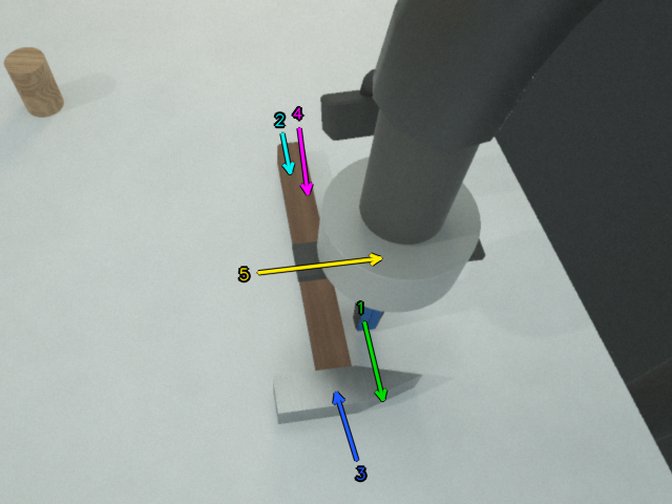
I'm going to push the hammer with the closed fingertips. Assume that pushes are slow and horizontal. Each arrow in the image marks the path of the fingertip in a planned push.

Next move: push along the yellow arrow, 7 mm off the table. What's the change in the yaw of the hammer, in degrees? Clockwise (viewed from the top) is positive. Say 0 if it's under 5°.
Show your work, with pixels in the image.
The push goes from (259, 272) to (379, 258).
In the image, it goes mostly right.
The center of mass is at (330, 373).
The push's line passes above the center of mass.
Pushing right, above the center of mass, turns it clockwise.
Answer: 37
